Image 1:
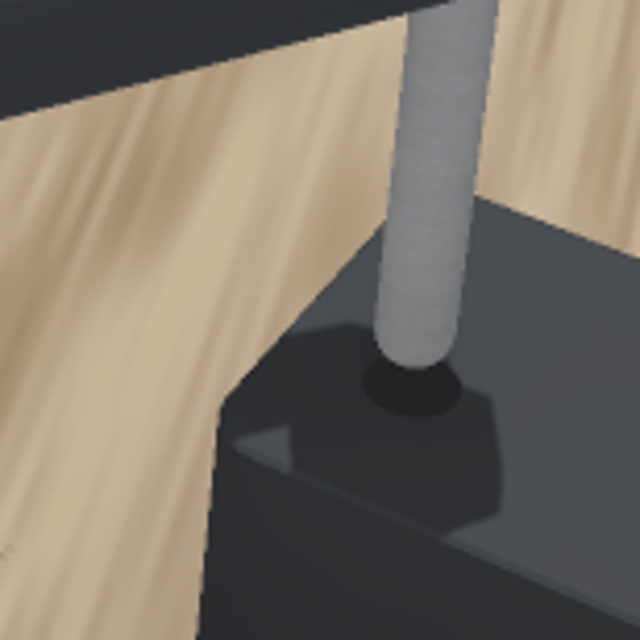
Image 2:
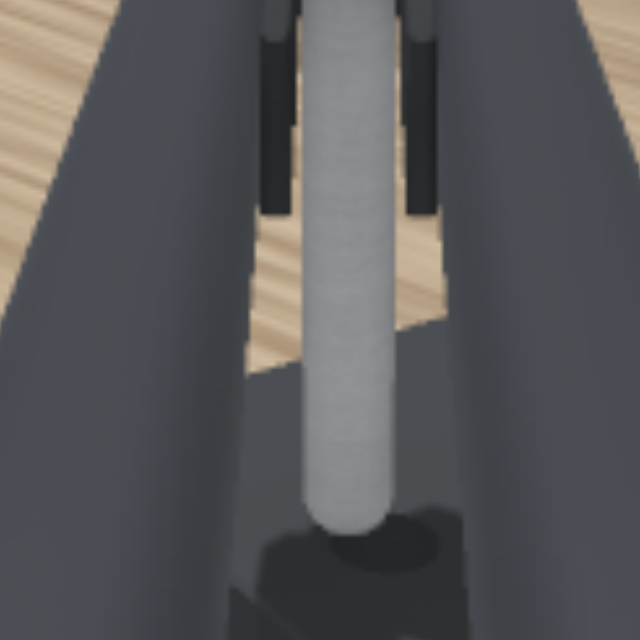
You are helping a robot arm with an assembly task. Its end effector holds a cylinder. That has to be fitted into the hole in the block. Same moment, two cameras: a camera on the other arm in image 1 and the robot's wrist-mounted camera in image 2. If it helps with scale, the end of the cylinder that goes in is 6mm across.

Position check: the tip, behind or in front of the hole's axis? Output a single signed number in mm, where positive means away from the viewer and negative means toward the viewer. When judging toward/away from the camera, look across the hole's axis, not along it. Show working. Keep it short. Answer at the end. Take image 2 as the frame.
Image 2: tip at (348, 528), hole at (384, 542)
Image 1: tip at (411, 359), hole at (412, 384)
Let g be the gap along the axis, d the offset away from image 2's camera, and s the offset to the right in image 2
s ≈ -2.5 mm
In image 2 it looks 0.7 mm out along the axis: 0.85 g + 0.52 d = 0.7
In image 1 it looks -0.3 mm across the axis (right is positive): 0.85 d + 0.53 s = -0.3
Solving: g = 0.1 mm, d = 1.2 mm
Answer: 1.2

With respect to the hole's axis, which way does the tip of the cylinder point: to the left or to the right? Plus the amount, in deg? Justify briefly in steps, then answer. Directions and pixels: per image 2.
Tip at (348, 528)
30 mm back along its center line: (348, 107)
If it were straight, that would be at (368, 106)
The difference has a component of 20.1 px to the left
At about 15.6 px/mm, that's 20.1 / 15.6 = 1.3 mm
Its rear end leans asin(1.3 / 30) = 2° that way, so its tip points to the right
Answer: Right, 2 degrees

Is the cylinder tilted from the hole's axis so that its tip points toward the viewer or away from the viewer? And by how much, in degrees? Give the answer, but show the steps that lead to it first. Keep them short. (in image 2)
If it were straight, the cylinder would be seen about 59° from end-on
It's seen about 58° from end-on
Its rear end leans 59 - 58 = 1° toward the viewer, so its tip points away from the viewer
Answer: Away, 1 degree

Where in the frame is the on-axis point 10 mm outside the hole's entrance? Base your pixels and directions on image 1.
(428, 278)

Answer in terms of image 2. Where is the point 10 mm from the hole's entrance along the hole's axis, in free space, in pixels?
(391, 404)

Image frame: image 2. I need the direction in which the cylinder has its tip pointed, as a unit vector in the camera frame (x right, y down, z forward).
[0.00, 0.97, 0.25]

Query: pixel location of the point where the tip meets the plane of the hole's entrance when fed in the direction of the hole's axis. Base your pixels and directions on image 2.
(348, 530)

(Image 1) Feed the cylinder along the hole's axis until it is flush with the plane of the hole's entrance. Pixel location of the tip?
(411, 360)
